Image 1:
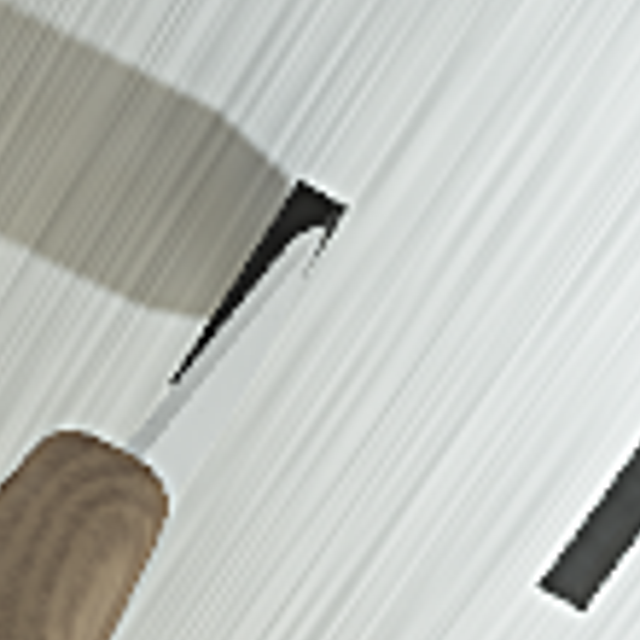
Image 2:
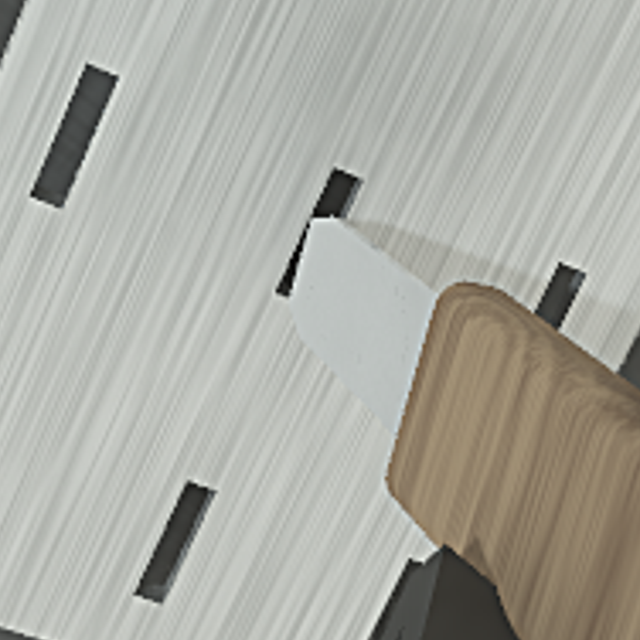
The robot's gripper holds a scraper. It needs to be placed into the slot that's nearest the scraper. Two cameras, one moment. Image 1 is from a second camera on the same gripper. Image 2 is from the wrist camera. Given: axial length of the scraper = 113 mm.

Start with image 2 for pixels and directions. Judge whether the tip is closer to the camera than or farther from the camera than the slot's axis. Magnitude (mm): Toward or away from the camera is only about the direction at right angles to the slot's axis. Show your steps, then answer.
Image 2: tip at [302, 261], slot at [319, 236]
Image 1: tip at [291, 294], slot at [257, 297]
Let g be the gap along the axis, d the offset away from image 2's camera, and s the offset to the right in image 2
s ≈ -2.3 mm
In image 2 it looks 2.9 mm out along the axis: 0.32 g + 0.95 d + 0.01 s = 2.9
In image 1 it looks -0.3 mm out along the axis: 0.33 g - 0.94 d - 0.04 s = -0.3
Solving: g = 3.9 mm, d = 1.8 mm
=> 1.8 mm farther
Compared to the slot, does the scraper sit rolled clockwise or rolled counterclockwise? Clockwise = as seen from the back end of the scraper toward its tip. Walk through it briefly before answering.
Across its tip, its midline runs from [290, 304] to [314, 217]
Matched to the slot, that would run from [284, 302] to [319, 219]
So it's rolled about 7° counterclockwise
=> Counterclockwise
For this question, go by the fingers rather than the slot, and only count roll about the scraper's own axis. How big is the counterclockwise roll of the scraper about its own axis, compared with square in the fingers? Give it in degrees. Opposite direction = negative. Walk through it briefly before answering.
Across its tip, its midline runs from [290, 304] to [314, 217]
Square in the fingers, that would run from [274, 297] to [329, 224]
So it's rolled about 23° counterclockwise
=> +23
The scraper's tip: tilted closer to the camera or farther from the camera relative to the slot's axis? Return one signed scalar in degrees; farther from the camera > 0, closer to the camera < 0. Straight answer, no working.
+3
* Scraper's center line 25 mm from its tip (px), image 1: [184, 429]
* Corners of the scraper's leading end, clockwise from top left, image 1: [318, 226], [326, 230], [264, 360], [256, 356]
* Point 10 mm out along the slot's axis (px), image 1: [256, 344]
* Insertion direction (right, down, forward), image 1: [0.14, -0.41, 0.90]
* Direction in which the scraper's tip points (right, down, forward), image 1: [0.40, -0.43, 0.81]
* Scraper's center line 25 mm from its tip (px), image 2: [365, 318]
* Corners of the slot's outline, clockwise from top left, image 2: [333, 166], [364, 179], [305, 304], [274, 292]
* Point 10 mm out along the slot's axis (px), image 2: [321, 263]
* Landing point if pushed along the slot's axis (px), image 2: [301, 250]
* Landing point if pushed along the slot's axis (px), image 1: [291, 276]
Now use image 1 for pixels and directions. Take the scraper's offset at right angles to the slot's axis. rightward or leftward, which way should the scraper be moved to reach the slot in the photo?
leftward
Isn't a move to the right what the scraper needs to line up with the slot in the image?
No
